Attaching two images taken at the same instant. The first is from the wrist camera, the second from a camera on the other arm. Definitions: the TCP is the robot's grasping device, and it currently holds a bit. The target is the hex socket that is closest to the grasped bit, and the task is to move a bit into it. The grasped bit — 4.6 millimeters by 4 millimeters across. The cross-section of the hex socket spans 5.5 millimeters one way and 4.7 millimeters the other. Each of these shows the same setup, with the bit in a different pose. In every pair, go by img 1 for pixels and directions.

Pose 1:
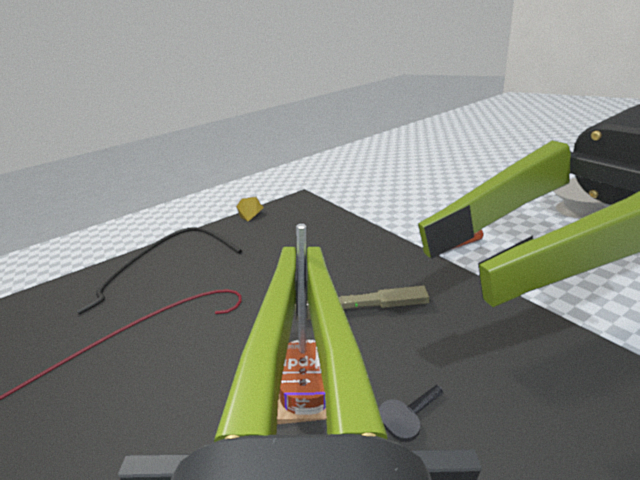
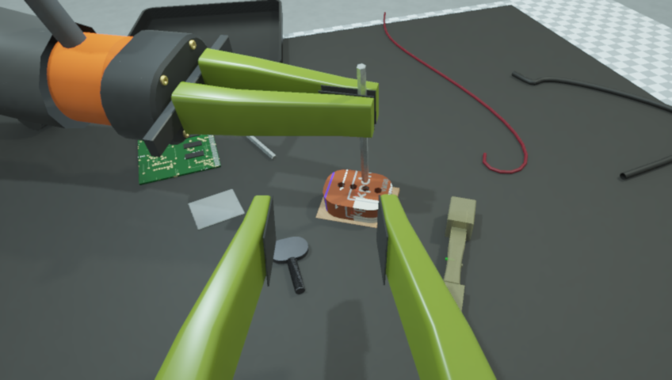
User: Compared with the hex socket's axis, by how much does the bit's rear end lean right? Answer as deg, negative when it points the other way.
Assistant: 0
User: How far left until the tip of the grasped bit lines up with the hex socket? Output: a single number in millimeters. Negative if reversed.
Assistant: 0.0
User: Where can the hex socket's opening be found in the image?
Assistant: [302, 360]

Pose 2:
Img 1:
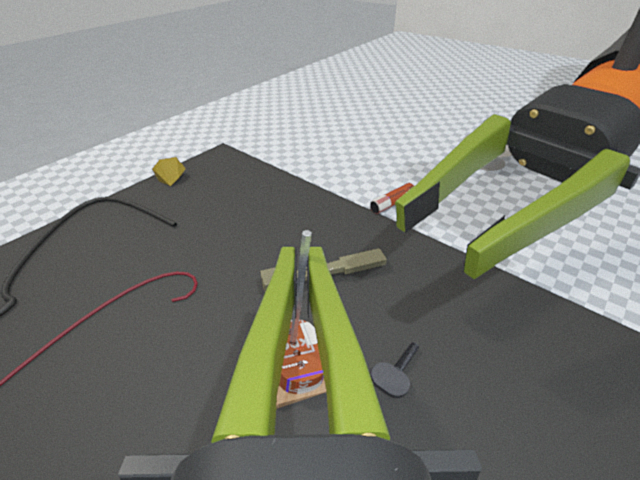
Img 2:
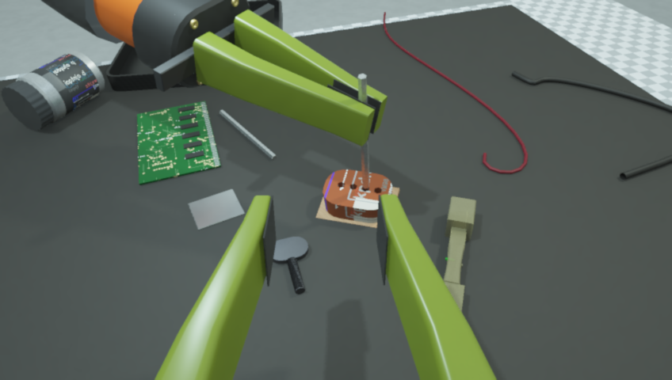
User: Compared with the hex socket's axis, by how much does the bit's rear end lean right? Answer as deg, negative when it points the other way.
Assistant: 0
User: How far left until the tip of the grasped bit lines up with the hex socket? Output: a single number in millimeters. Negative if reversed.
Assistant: -0.2
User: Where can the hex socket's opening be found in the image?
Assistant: [293, 342]
